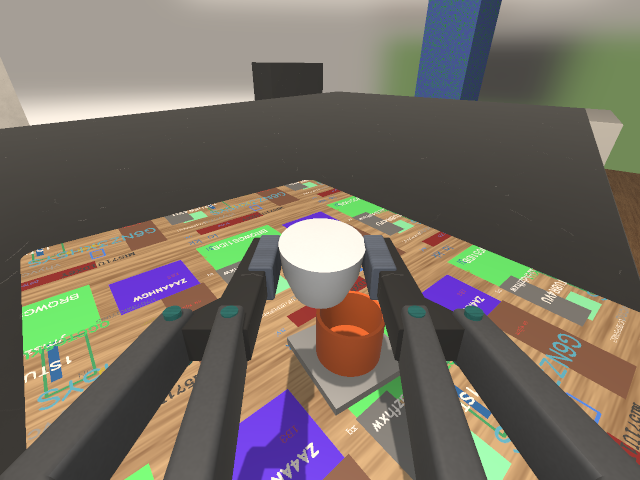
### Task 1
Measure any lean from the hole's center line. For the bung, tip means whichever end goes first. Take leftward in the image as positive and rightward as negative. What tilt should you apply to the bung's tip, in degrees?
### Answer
-1.9°
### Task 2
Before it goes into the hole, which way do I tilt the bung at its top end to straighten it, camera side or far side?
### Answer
Far side
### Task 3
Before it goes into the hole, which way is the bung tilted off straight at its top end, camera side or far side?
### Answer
Camera side
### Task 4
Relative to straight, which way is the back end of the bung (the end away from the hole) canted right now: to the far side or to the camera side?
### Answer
Camera side
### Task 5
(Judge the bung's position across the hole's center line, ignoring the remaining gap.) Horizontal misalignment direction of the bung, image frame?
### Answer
left
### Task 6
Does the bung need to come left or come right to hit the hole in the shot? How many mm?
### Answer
Right, 15.5 mm
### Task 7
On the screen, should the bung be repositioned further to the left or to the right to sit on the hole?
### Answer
It should be repositioned further to the right.
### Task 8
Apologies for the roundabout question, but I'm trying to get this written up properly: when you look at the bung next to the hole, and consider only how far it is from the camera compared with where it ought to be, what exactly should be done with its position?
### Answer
Move it farther from the camera
